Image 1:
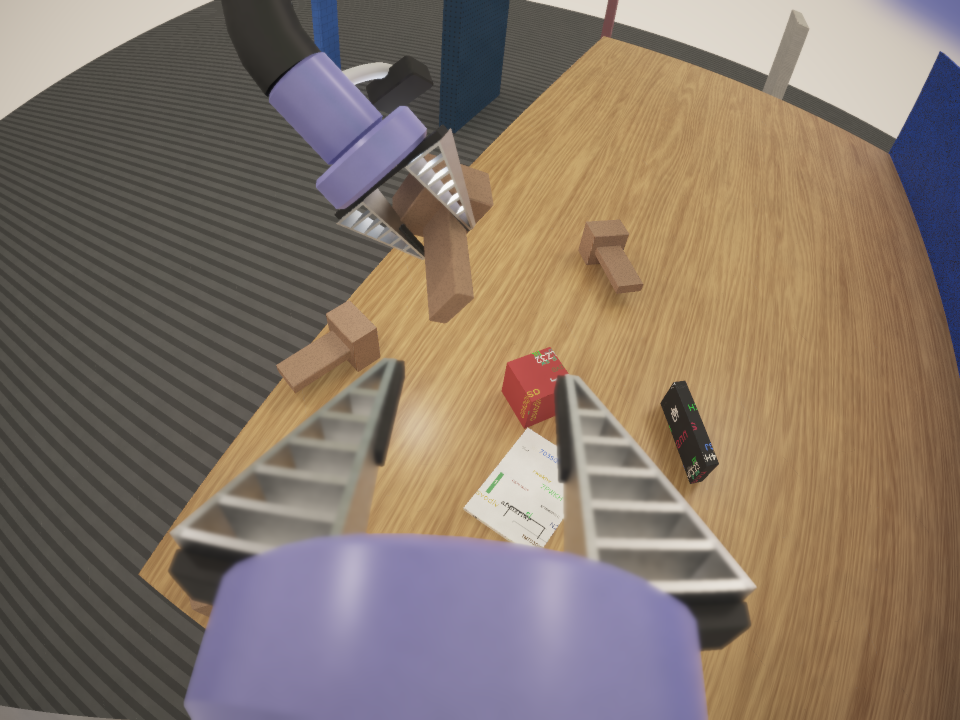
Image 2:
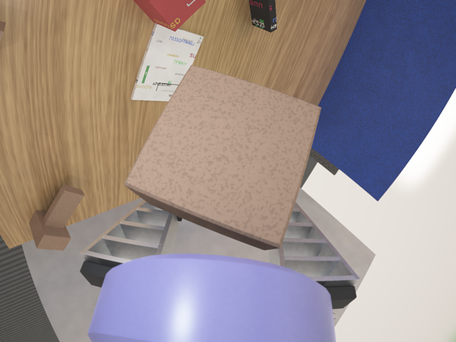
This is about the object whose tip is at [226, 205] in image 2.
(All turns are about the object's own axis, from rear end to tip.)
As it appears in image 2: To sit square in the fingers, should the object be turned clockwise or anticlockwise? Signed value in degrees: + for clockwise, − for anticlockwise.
-16
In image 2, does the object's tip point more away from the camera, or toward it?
away
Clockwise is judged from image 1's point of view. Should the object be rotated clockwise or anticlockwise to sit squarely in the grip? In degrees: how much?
16 deg clockwise
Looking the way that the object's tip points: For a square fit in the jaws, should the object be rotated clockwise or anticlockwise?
anticlockwise
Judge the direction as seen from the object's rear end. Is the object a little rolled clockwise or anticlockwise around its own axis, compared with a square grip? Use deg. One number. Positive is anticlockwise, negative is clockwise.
-16
